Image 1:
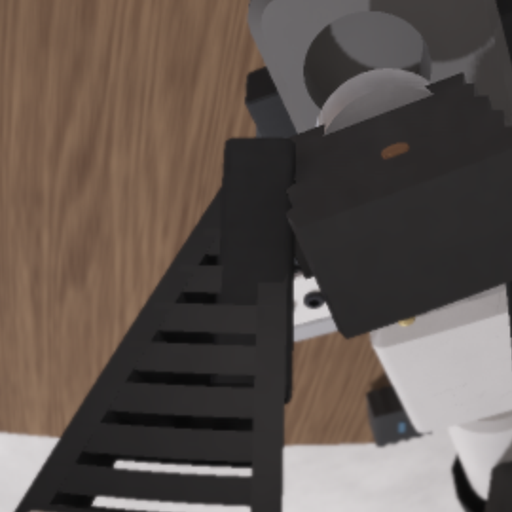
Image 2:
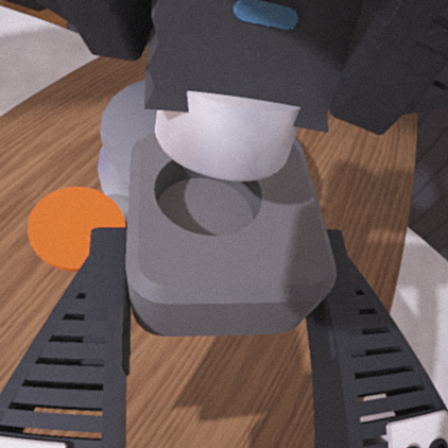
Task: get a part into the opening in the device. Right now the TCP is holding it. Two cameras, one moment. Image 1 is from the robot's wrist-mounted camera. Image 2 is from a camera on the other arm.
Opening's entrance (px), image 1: [368, 71]
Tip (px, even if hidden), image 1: [385, 136]
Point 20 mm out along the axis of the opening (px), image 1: [380, 127]
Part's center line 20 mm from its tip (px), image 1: [405, 184]
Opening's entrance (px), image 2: [208, 189]
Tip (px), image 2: [221, 142]
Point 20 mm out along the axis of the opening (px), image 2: [221, 117]
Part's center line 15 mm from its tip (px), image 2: [238, 62]
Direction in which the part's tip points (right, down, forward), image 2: [-0.08, 0.65, 0.75]
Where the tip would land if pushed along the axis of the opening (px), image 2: [210, 203]
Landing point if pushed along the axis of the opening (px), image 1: [374, 87]
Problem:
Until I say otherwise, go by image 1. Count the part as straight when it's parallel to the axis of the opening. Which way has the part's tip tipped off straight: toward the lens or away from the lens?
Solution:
Away from the lens, by 12°.
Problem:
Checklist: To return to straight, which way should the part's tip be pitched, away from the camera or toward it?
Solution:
The tip should be pitched 12° toward the camera.
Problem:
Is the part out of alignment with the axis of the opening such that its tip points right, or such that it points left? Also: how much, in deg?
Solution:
4° left
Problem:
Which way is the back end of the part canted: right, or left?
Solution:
It's canted right.
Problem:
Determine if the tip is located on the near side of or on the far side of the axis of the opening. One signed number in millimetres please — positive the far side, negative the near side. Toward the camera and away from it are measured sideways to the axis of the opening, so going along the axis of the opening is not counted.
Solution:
4
